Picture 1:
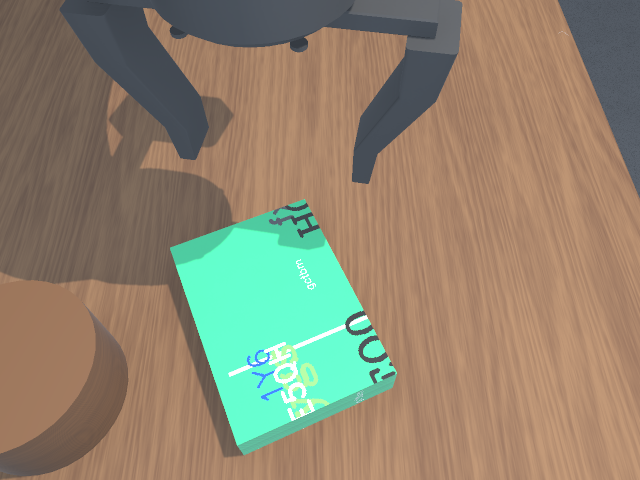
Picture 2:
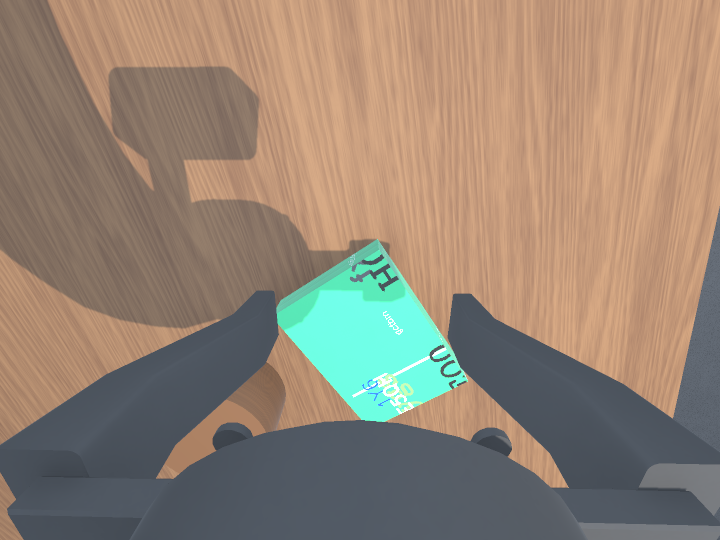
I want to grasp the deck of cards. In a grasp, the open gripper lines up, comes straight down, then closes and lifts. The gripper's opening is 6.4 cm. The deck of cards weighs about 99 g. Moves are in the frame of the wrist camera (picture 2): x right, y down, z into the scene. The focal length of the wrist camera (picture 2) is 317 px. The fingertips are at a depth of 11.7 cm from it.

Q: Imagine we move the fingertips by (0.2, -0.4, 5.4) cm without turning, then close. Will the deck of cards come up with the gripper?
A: No
